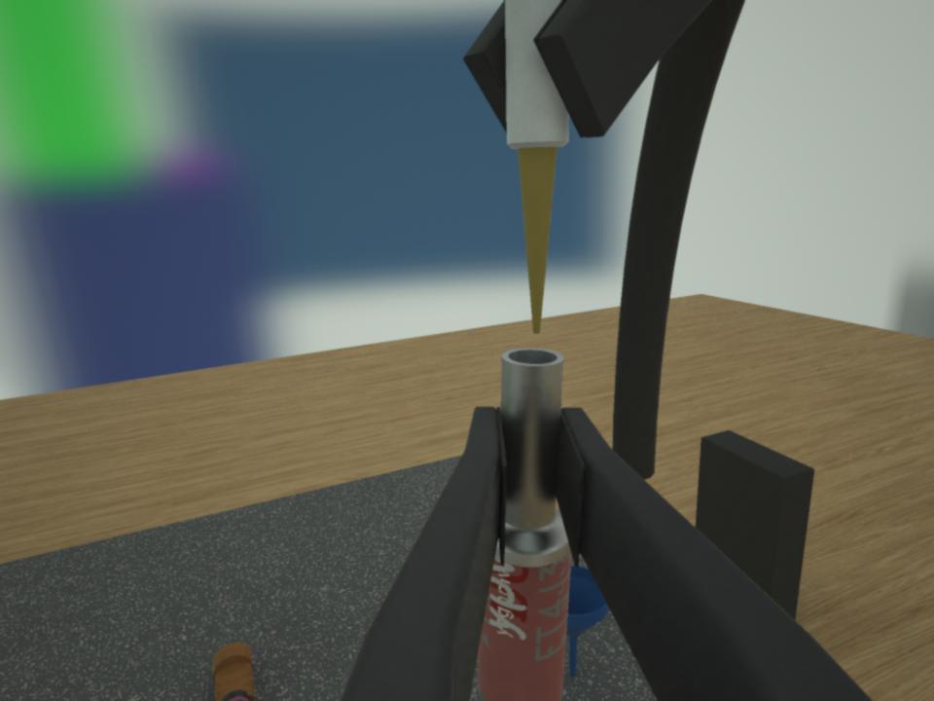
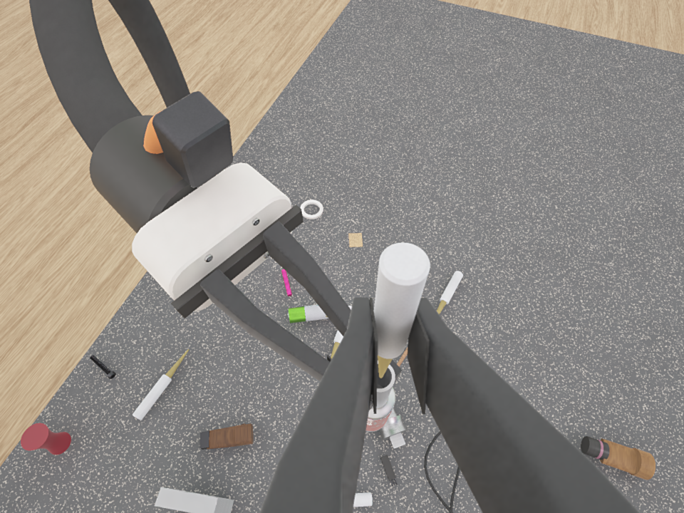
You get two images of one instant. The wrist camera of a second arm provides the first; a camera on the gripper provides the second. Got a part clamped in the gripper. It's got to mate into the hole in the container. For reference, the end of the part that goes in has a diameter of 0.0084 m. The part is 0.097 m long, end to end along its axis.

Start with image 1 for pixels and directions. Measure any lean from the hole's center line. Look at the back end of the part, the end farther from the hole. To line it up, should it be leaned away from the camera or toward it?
Away
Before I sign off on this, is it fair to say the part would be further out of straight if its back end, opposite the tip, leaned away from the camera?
No
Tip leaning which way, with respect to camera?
Away from the camera.
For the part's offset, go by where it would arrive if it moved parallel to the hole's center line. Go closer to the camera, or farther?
Closer.
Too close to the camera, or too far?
Too far.
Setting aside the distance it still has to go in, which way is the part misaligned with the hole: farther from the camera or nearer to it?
Farther
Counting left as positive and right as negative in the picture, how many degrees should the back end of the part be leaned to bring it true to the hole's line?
-2°
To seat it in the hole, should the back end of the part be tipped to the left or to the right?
right
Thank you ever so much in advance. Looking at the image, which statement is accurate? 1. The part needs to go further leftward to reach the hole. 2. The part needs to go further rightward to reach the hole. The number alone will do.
1
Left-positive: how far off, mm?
-1 mm
